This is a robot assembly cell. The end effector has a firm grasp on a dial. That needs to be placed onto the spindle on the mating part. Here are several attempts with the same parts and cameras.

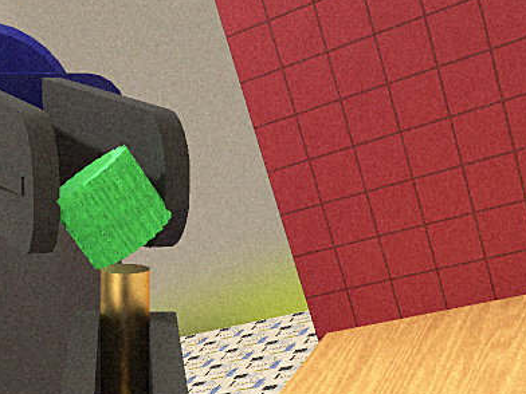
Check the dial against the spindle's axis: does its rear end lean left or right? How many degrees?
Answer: 34° left
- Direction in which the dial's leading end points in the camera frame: [0.57, 0.76, 0.33]

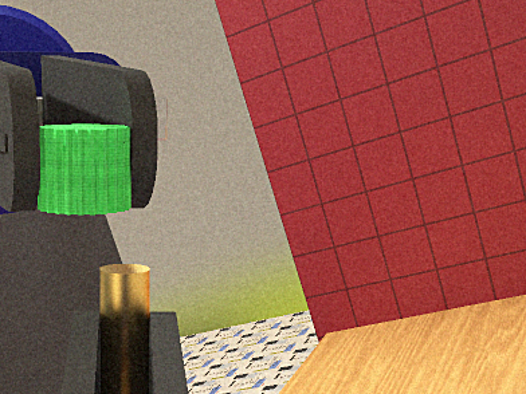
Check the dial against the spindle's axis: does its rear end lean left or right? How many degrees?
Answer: 0°
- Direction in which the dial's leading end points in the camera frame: [0.00, 0.95, 0.31]

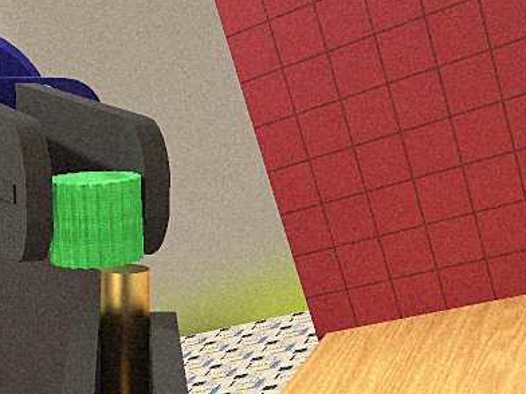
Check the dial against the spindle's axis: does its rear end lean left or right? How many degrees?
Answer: 3° left
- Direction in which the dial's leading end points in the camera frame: [0.04, 0.94, 0.33]

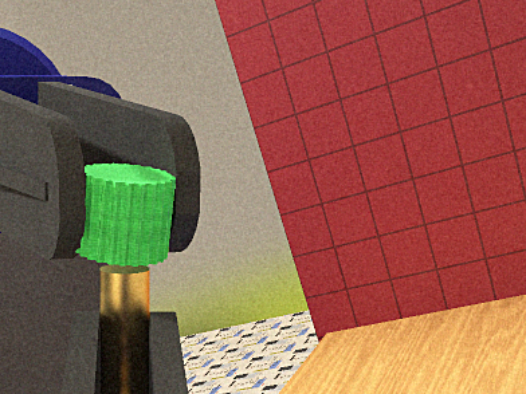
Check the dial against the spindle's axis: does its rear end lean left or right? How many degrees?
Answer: 5° right
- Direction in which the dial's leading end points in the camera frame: [-0.09, 0.91, 0.40]

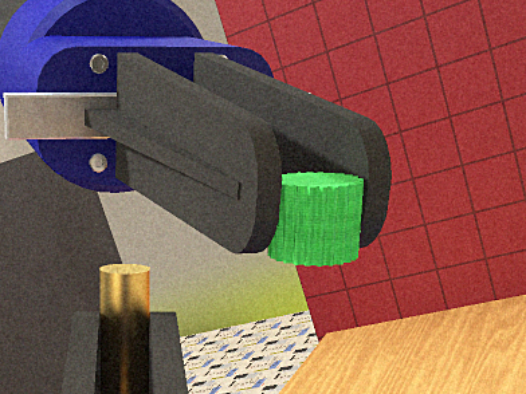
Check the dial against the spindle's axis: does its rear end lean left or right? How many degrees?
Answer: 1° left
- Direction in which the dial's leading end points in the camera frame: [0.02, 0.93, 0.36]

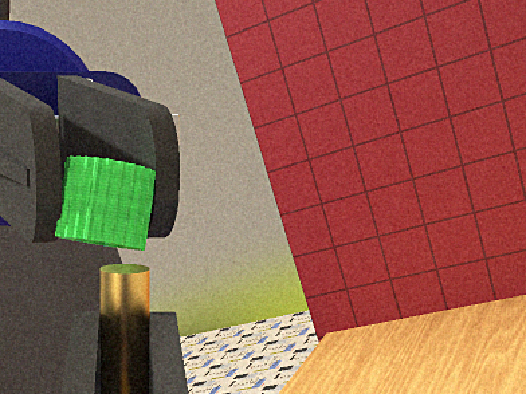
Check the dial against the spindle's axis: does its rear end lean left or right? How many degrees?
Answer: 9° right
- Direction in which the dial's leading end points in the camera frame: [-0.15, 0.98, 0.10]
